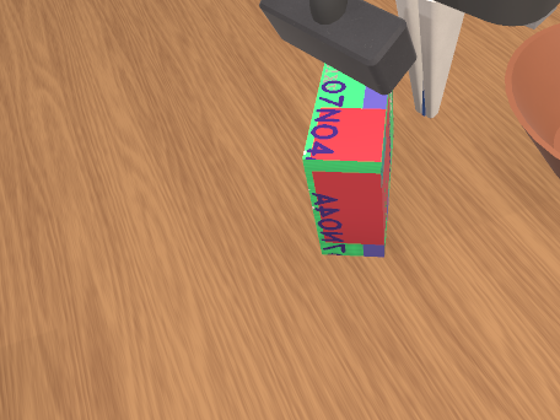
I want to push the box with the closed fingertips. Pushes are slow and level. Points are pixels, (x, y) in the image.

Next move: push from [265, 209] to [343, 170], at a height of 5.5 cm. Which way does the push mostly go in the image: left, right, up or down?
right

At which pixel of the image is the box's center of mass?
[357, 146]

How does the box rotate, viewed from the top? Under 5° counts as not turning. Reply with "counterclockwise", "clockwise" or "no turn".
counterclockwise
